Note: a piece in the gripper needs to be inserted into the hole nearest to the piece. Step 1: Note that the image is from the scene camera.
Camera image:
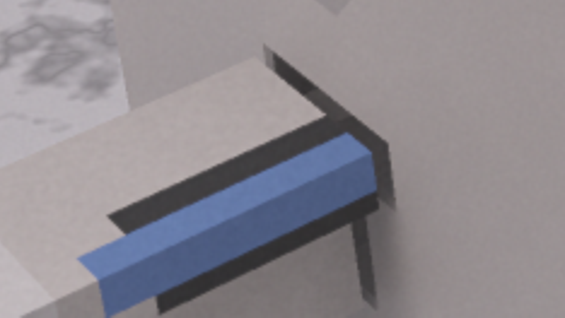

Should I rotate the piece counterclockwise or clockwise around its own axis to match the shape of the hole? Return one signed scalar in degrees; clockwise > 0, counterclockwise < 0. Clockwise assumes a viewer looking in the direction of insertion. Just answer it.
0
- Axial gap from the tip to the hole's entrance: 1 mm
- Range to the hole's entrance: 20.6 cm
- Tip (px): x=325, y=196
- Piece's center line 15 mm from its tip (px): x=143, y=283
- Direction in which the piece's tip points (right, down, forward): [0.80, -0.32, 0.50]
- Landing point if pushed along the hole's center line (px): x=337, y=191
